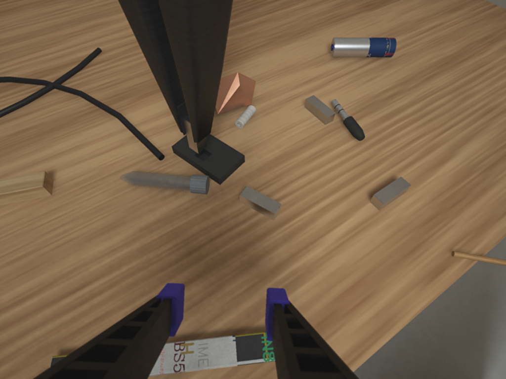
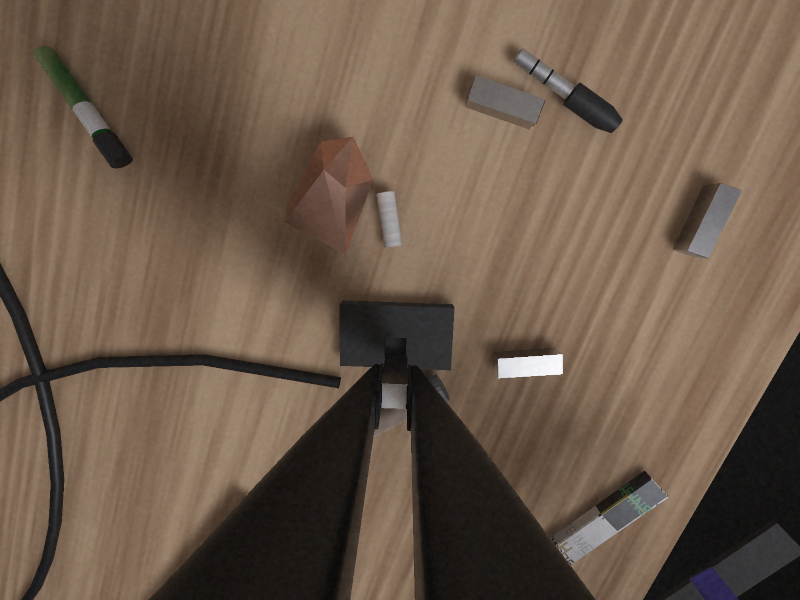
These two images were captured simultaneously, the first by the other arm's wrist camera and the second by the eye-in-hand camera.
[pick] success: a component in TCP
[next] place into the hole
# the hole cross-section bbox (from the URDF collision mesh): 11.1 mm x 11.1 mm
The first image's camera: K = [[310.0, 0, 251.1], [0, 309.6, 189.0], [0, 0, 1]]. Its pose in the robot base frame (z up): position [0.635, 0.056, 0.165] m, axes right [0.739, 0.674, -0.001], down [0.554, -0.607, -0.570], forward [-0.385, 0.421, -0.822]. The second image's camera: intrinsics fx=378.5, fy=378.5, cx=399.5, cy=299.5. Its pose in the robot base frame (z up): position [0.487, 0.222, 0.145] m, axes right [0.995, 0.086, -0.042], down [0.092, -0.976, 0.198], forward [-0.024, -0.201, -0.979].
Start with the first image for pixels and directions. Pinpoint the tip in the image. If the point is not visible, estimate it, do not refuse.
[198, 147]
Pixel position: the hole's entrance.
[203, 154]
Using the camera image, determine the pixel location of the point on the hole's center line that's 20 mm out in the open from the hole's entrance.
[199, 138]
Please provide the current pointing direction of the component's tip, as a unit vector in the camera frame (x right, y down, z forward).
[-0.02, 0.55, 0.83]
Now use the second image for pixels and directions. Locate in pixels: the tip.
[396, 366]
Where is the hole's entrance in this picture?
[395, 348]
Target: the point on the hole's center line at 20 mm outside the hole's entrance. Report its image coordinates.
[392, 362]
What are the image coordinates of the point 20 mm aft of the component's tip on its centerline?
[395, 383]
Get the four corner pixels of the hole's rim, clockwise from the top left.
[384, 337], [406, 338], [405, 358], [384, 357]
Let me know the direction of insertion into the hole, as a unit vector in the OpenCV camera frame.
[0.04, -0.20, 0.98]
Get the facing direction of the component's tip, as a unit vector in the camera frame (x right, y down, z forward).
[0.01, -0.20, 0.98]
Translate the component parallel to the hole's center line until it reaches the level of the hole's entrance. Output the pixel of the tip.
[397, 356]
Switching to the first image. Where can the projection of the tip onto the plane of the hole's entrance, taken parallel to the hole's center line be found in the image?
[200, 158]
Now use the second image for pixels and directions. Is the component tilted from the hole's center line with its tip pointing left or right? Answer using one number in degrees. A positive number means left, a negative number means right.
2
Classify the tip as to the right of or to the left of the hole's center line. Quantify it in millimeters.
1.8 mm right
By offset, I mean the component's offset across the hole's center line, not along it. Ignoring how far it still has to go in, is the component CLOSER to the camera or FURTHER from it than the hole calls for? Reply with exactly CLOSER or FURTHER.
FURTHER
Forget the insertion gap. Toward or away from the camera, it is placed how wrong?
Too far away from the camera
